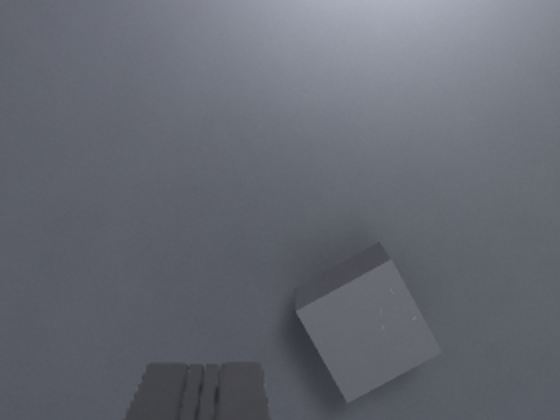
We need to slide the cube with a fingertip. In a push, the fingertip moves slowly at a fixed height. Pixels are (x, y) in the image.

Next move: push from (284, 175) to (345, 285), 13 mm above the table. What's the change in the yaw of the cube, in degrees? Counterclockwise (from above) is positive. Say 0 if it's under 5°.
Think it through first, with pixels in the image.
In the image, it goes mostly down.
The center of mass is at (364, 318).
The push's line passes through the center of mass.
Pushing down, through the center of mass, slides it with almost no turn.
Answer: 0
